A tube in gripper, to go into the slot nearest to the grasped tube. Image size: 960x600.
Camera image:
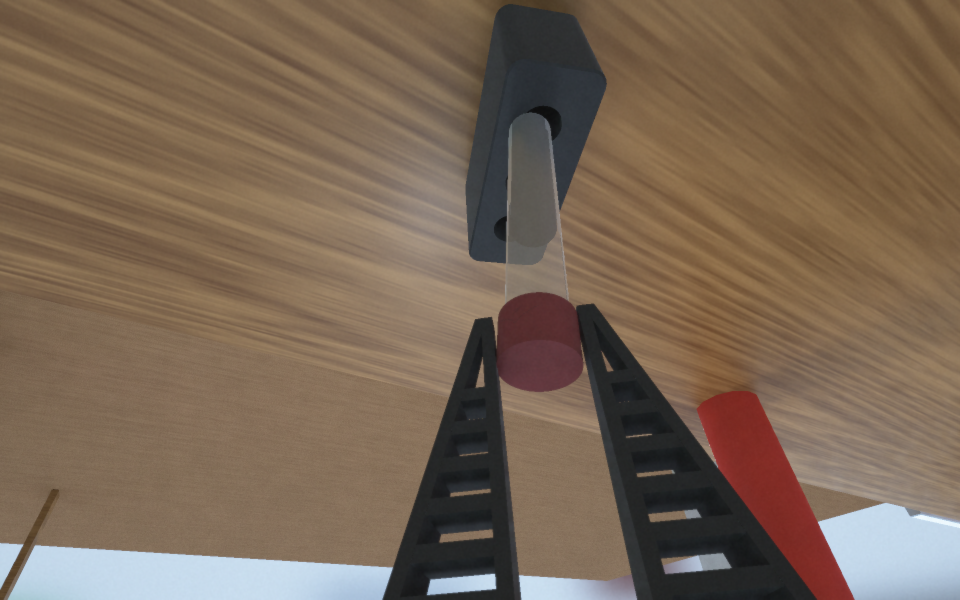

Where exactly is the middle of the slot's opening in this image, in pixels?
[540, 126]

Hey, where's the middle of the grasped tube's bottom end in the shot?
[529, 131]

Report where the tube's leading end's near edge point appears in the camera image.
[525, 114]

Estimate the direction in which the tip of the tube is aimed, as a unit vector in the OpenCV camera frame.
[0.05, -0.71, 0.70]

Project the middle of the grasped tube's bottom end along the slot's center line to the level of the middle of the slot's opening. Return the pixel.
[529, 130]

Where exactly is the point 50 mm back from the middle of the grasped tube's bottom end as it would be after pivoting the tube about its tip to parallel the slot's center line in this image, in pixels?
[549, 219]

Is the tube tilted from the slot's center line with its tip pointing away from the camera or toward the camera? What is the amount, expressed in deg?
Away, 6 degrees

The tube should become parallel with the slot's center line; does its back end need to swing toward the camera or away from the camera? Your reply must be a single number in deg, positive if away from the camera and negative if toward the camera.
6

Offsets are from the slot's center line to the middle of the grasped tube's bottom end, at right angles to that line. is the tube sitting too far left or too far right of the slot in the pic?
too far left

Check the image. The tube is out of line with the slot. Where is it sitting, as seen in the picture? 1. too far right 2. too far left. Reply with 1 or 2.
2

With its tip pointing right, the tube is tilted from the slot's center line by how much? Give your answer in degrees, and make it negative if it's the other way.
5

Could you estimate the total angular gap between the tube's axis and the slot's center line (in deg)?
7 degrees
